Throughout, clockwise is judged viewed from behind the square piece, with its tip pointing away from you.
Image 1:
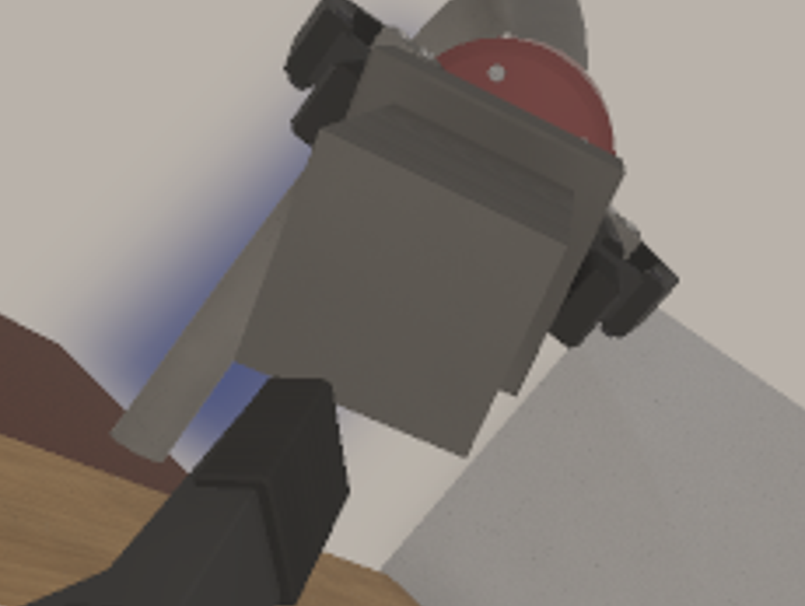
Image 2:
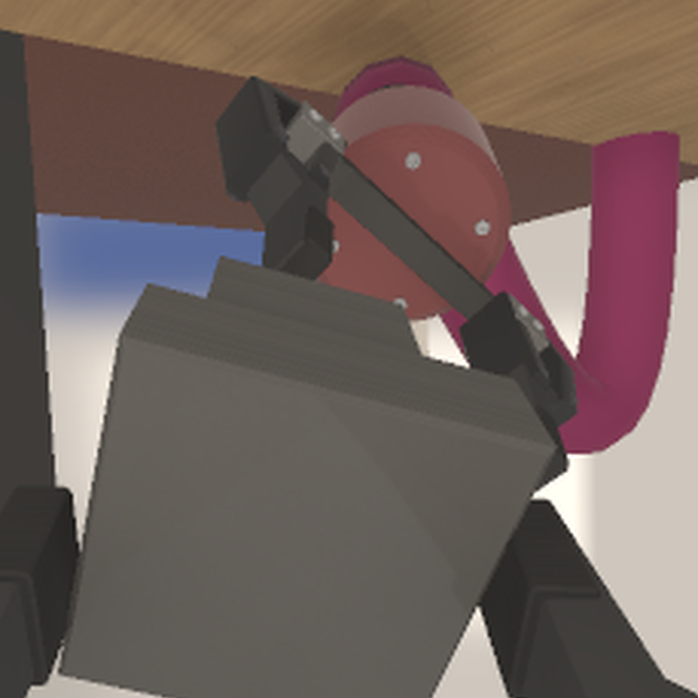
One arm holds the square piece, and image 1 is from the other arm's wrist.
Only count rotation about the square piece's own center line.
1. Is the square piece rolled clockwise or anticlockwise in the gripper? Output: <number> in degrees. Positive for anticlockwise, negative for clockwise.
-14
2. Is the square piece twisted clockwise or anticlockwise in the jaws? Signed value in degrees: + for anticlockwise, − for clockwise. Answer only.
-14
